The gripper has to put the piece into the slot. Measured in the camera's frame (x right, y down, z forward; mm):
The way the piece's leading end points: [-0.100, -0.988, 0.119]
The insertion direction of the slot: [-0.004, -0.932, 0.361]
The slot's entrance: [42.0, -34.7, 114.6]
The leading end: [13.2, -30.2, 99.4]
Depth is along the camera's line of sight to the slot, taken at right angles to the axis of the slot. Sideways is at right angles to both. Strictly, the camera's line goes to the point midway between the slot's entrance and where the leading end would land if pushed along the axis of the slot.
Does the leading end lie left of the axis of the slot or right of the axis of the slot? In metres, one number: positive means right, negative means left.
-0.0237
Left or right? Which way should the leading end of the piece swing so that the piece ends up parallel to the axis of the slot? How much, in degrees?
right, 1°
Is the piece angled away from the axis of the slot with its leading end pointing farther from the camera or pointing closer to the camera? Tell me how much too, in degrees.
closer, 15°
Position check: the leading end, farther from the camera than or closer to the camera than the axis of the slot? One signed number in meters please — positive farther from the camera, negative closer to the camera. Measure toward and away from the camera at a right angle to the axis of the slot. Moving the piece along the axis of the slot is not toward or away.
-0.0207
